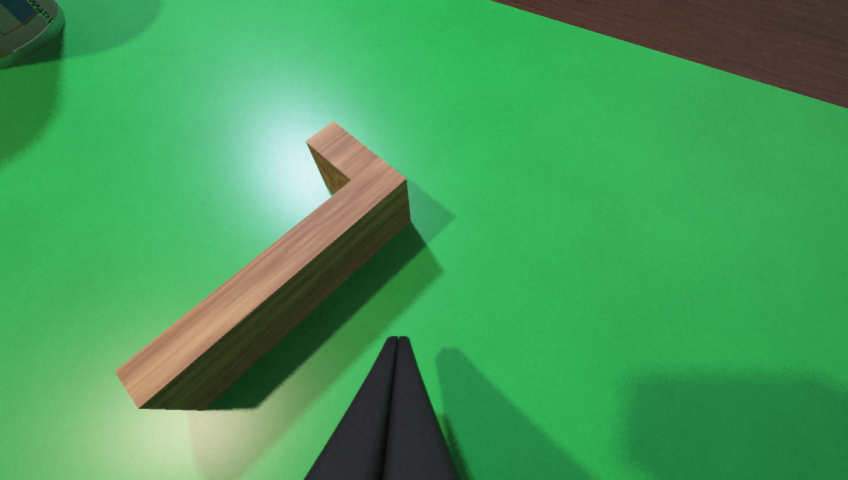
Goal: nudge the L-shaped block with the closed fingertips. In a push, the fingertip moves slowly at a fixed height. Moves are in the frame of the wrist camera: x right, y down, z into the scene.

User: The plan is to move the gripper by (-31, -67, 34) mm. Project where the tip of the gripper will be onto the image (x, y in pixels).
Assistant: (329, 157)

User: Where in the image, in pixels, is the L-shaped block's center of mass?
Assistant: (306, 255)

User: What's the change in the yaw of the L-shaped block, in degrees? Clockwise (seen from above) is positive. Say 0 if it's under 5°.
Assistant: -30

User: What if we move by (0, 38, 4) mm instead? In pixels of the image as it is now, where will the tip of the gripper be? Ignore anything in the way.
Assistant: (399, 452)
